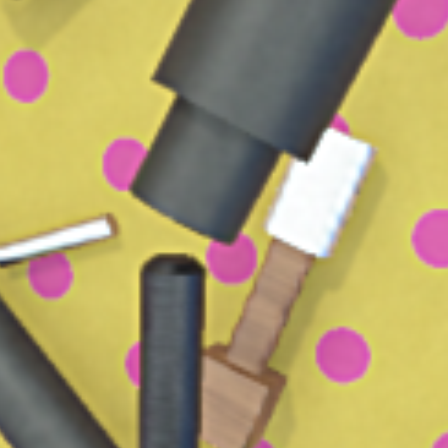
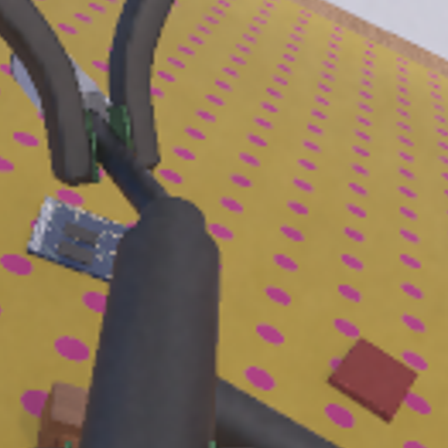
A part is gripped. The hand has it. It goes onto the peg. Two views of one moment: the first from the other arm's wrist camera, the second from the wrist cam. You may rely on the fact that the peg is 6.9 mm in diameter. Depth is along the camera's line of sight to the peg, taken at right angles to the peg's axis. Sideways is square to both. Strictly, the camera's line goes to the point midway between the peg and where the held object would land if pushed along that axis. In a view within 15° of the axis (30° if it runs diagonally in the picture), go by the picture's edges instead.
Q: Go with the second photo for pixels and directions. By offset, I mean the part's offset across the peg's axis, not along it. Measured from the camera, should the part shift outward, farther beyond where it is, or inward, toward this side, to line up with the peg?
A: Outward

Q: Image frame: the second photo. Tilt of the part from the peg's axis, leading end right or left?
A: Right

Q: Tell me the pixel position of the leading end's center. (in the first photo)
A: (180, 218)

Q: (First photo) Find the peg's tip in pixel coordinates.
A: (174, 257)

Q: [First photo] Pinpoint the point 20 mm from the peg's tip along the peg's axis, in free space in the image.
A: (179, 59)

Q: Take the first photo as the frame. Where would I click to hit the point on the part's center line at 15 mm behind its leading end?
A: (250, 84)

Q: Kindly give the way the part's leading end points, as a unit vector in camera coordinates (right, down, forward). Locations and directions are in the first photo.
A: [-0.47, 0.87, 0.17]

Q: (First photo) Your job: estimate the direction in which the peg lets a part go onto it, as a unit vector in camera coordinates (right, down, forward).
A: [-0.05, 0.95, 0.30]

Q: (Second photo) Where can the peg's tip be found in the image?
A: (166, 219)

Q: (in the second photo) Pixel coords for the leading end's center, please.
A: (172, 224)

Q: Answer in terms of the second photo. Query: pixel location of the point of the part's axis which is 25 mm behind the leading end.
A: (161, 315)

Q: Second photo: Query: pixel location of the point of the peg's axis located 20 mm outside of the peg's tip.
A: (211, 274)

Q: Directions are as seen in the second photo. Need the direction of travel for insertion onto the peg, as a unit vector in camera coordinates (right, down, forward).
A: [-0.39, -0.51, 0.77]

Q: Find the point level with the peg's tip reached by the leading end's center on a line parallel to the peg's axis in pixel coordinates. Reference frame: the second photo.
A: (162, 212)

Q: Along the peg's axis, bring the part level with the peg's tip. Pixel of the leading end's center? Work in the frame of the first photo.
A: (179, 261)

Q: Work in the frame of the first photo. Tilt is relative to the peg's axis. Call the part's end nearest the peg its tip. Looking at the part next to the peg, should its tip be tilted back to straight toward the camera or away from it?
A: Its tip should be tilted back away from the camera.

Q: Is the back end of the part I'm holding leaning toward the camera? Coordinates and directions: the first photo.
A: No.
